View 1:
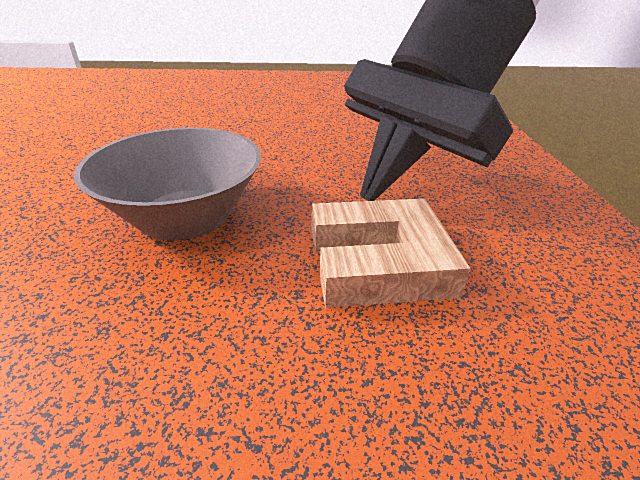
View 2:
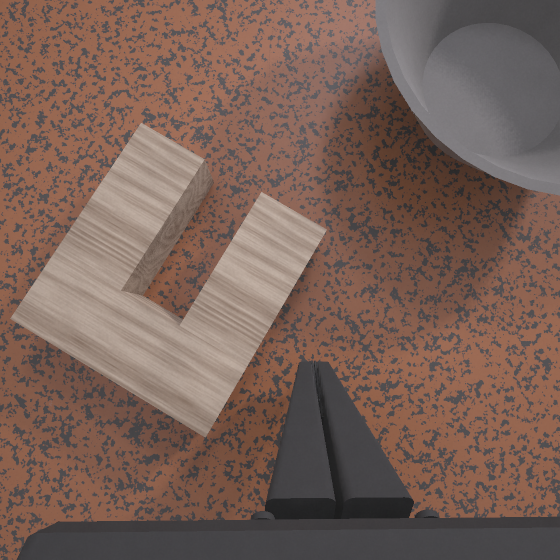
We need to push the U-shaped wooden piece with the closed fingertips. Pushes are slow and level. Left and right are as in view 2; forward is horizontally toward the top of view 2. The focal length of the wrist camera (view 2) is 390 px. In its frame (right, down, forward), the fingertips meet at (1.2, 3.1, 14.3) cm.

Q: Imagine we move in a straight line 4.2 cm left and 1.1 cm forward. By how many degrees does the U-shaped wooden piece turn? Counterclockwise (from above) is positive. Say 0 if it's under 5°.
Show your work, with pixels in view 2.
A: The push goes from (313, 365) to (198, 335).
In view 2, it goes mostly left.
The center of mass is at (174, 285).
The push's line passes below the center of mass.
Pushing left, below the center of mass, turns it clockwise.
Answer: -13

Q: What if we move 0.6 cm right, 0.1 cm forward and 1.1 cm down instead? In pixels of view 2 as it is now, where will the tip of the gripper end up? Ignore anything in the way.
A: (325, 360)
